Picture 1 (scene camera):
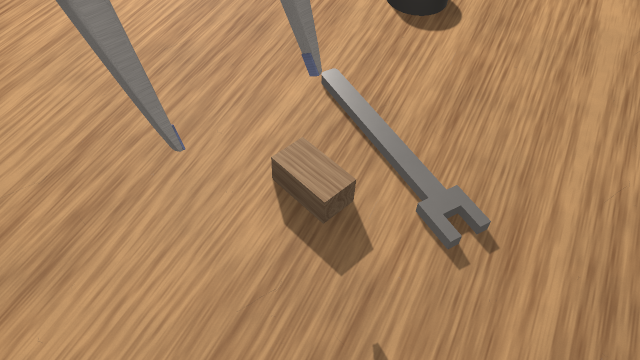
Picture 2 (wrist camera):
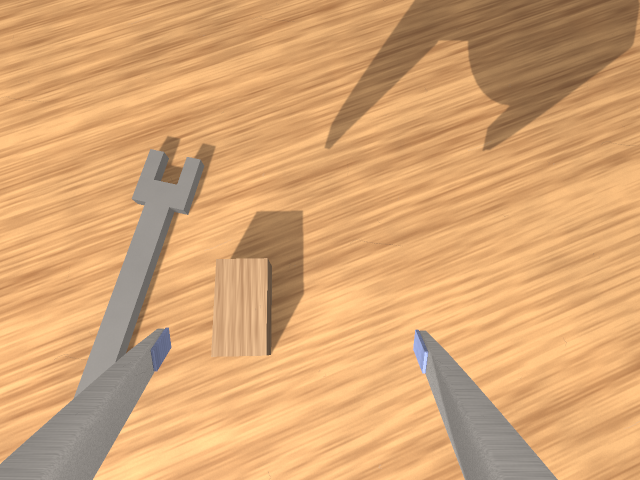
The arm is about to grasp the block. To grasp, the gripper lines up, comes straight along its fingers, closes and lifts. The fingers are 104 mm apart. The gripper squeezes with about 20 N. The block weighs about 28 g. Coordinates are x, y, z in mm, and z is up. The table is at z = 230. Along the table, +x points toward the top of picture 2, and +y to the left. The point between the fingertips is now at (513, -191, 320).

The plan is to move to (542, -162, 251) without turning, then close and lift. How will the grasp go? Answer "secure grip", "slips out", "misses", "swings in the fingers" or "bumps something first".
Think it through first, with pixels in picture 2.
Open fingertips: (168, 291) and (337, 293)
Their height above the table: 21 mm
Way in: clear.
The fingers overlap it by 10 mm from their tips.
Width at the pads: 32 mm
Once gripped, the pads press on it head-on.
Weight: about 28 g
Center of mass: (244, 307)
The pads can hold that.
Answer: secure grip
